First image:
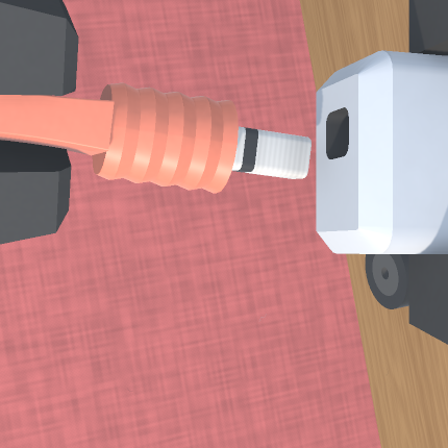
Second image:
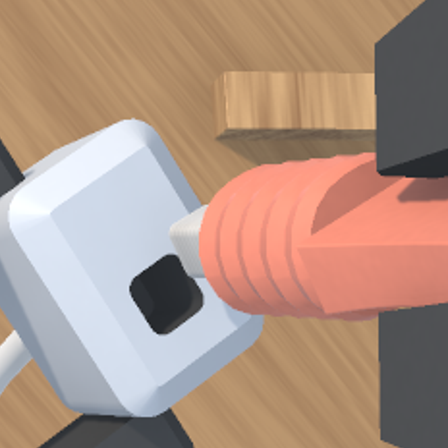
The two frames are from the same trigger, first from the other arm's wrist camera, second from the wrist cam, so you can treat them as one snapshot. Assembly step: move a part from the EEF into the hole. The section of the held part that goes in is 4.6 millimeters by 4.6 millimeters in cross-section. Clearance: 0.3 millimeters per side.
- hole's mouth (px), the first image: (337, 134)
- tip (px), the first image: (301, 158)
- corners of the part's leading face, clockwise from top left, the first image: (295, 139), (312, 136), (307, 178), (290, 179)
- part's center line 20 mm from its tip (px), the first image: (125, 133)
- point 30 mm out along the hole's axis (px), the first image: (56, 120)
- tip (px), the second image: (200, 241)
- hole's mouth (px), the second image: (167, 294)
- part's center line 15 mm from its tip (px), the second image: (311, 238)
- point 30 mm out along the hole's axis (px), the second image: (384, 265)
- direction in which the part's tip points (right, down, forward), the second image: [-0.37, -0.09, 0.93]
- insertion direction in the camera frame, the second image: [-0.31, -0.01, 0.95]
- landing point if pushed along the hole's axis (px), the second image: (185, 244)
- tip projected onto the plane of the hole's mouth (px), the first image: (322, 159)

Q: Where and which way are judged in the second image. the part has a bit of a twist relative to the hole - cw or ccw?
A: cw

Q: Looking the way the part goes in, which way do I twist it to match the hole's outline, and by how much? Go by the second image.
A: Counterclockwise, 4°

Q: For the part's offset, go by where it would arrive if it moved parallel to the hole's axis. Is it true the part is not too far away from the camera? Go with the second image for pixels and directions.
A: No

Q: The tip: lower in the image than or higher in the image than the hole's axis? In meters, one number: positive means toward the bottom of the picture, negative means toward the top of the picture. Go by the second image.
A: -0.0036

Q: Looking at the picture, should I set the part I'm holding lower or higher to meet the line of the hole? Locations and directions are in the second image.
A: lower

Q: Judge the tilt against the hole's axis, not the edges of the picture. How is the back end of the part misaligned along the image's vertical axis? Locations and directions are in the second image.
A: Tilted down

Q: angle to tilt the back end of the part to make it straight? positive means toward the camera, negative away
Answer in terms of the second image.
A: +3°

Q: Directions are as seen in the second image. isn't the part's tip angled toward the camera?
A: yes

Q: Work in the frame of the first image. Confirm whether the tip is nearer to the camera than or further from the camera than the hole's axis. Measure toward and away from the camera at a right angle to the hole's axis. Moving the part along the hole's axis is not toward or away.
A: further

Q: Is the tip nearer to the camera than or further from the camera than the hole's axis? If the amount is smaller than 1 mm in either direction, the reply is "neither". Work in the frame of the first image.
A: further

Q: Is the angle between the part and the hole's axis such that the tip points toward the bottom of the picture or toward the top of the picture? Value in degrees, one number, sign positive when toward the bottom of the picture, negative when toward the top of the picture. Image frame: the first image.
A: 6

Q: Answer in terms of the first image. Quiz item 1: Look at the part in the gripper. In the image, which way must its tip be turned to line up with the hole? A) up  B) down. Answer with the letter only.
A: A
